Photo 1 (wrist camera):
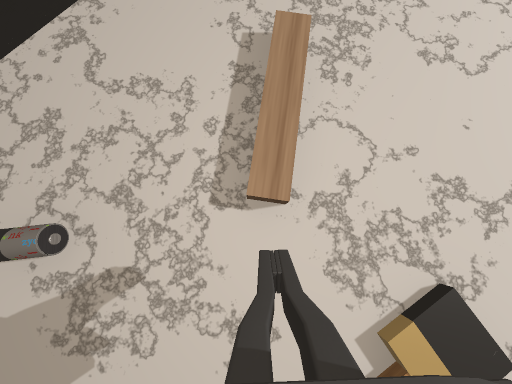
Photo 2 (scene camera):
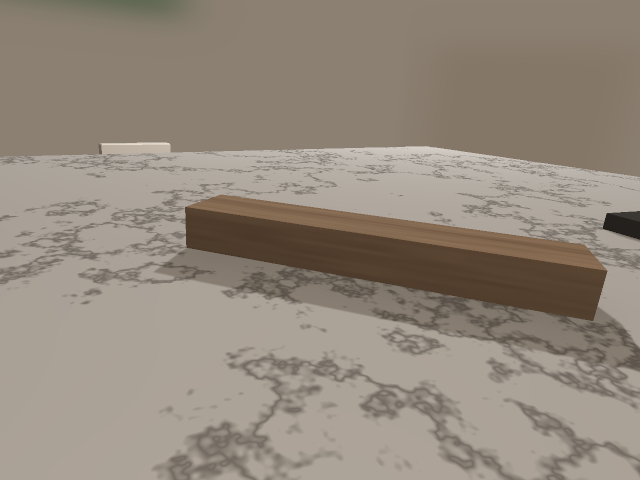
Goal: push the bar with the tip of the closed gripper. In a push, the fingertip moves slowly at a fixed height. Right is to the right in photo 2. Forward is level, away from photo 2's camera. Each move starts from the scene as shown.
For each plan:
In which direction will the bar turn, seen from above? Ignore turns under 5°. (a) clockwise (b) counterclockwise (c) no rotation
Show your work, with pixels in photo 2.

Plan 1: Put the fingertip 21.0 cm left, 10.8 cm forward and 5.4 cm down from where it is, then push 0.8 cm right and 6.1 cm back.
Center of mass: (373, 246)
Path: (235, 196) to (228, 222)
Looking along the push, its line passes 7.1 cm right of the center of mass.
Pushing on the right turns it counterclockwise.
Answer: b

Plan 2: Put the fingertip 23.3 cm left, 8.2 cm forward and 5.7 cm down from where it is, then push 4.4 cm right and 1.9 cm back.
Center of mass: (373, 246)
Path: (187, 208) to (259, 222)
The line of the push goes through the center of mass.
That leaves almost no lever to turn it.
Answer: c
